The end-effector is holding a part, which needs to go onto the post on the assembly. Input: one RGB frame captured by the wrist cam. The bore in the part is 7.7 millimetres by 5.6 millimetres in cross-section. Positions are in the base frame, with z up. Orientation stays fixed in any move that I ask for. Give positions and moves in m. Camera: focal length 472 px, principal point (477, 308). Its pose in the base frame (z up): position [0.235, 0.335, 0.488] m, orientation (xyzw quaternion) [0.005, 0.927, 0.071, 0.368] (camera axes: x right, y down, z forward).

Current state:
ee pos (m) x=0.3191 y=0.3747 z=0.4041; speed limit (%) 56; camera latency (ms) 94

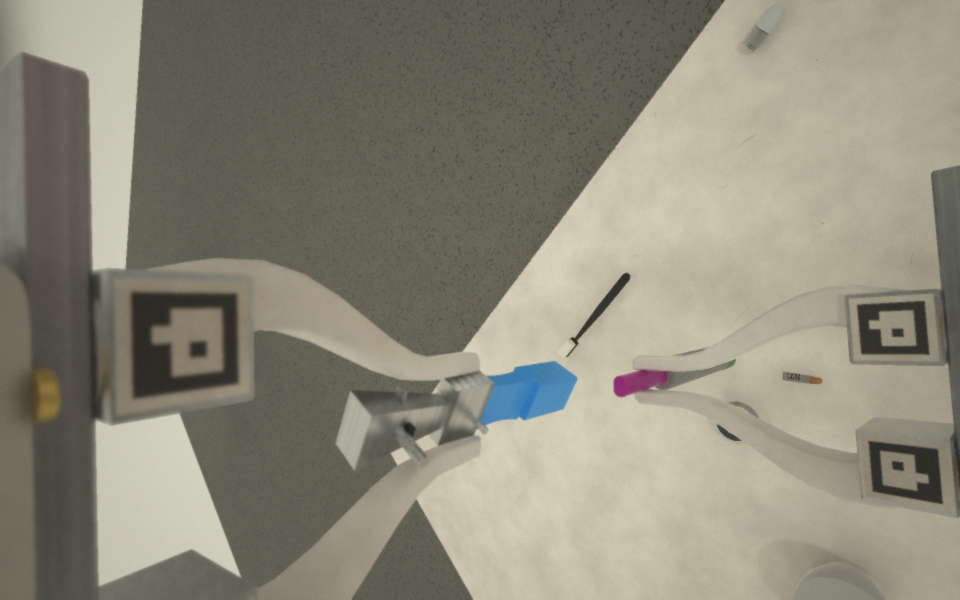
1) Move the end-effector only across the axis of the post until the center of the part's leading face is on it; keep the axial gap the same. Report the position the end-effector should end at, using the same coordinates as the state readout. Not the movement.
x=0.3077 y=0.3760 z=0.4042
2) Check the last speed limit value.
56%
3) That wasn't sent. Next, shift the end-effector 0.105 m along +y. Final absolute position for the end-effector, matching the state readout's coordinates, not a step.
x=0.3191 y=0.4797 z=0.4041
